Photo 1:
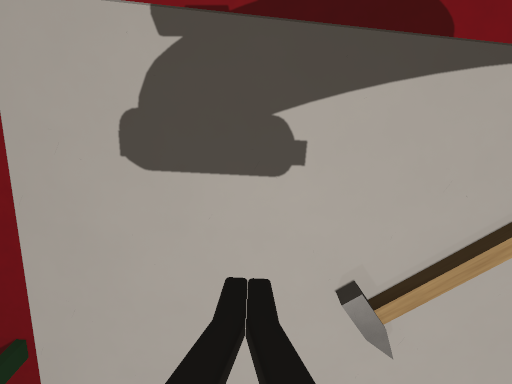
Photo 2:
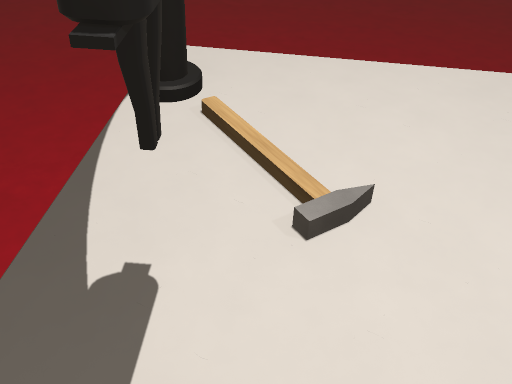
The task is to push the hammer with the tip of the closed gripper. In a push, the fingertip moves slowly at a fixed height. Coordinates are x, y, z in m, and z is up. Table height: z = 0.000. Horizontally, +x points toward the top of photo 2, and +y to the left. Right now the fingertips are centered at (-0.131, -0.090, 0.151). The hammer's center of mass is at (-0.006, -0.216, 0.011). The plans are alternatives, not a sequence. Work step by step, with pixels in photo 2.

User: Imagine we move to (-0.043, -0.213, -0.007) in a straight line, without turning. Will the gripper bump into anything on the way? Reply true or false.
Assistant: Path of the gripper's tip: (150, 141) to (317, 241)
Height above the table: 0.151 m to -0.007 m
After 0.188 m, a finger hits the hammer at (306, 218).
Answer: true

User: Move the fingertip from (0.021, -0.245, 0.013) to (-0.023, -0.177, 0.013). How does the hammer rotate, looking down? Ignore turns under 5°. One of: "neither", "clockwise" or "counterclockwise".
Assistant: Center of mass: (318, 200)
Path: (346, 182) to (279, 209)
Looking along the push, its line passes 0.006 m right of the center of mass.
Pushing on the right turns it counterclockwise.
Answer: counterclockwise

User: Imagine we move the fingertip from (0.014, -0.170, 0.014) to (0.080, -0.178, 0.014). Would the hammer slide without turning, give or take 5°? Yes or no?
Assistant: Center of mass: (318, 200)
Path: (270, 183) to (276, 146)
Looking along the push, its line passes 0.047 m left of the center of mass.
Pushing on the left turns it clockwise.
Answer: No

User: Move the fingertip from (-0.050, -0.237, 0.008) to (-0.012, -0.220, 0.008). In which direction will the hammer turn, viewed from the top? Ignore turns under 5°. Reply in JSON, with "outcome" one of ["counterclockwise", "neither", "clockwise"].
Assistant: Center of mass: (318, 200)
Path: (347, 235) to (324, 206)
Looking along the push, its line passes 0.001 m right of the center of mass.
That leaves almost no lever to turn it.
Answer: {"outcome": "neither"}
